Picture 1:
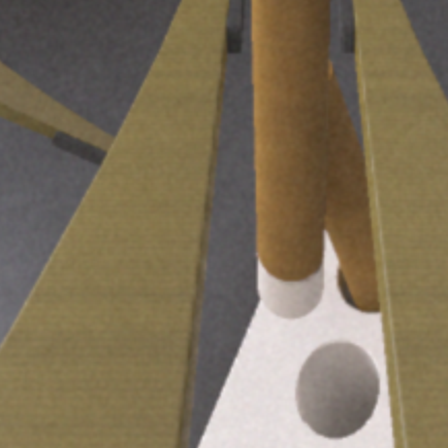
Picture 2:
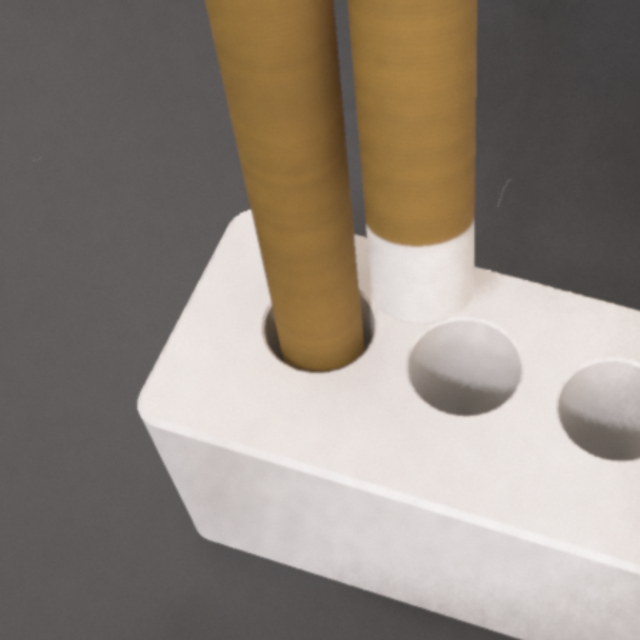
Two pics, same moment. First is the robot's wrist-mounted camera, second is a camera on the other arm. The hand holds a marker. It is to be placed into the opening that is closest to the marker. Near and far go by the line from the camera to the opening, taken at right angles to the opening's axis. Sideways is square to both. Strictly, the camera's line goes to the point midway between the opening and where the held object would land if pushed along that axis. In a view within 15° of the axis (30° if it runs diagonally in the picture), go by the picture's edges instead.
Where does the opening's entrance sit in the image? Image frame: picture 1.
(338, 386)
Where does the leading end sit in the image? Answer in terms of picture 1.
(291, 288)
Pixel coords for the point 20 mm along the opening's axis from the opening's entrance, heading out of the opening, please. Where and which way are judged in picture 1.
(311, 326)
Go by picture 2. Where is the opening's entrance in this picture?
(464, 365)
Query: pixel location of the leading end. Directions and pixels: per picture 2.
(422, 297)
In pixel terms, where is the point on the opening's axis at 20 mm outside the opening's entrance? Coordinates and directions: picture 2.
(471, 279)
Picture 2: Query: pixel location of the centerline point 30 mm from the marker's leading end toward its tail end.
(414, 60)
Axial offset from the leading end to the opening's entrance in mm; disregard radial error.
21.7 mm
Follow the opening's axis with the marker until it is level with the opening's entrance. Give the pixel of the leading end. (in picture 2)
(422, 389)
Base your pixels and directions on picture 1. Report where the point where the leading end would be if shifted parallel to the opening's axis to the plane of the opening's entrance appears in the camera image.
(319, 352)
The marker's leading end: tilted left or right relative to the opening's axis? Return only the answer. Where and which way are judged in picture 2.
right
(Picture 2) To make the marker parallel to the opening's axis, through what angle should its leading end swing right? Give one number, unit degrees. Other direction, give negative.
-3
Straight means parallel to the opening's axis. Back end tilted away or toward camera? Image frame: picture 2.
away
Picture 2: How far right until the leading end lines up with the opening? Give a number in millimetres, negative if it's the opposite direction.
6.2
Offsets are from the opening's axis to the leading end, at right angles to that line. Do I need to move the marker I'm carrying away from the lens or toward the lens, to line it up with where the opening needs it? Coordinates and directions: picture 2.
I need to move it away from the lens.
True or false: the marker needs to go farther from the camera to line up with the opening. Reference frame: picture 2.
True
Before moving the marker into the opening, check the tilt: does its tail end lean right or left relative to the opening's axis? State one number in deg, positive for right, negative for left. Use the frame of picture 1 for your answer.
15
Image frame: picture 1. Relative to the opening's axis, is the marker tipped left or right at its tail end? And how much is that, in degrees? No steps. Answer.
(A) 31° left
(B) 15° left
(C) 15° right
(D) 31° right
C
